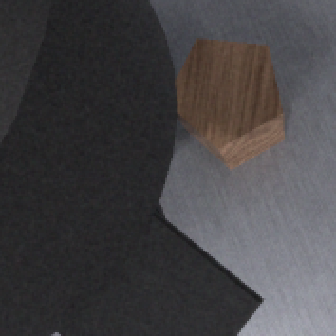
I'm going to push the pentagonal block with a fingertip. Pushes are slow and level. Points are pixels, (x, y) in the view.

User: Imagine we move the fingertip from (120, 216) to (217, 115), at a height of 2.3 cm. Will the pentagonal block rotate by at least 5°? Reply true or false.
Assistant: false
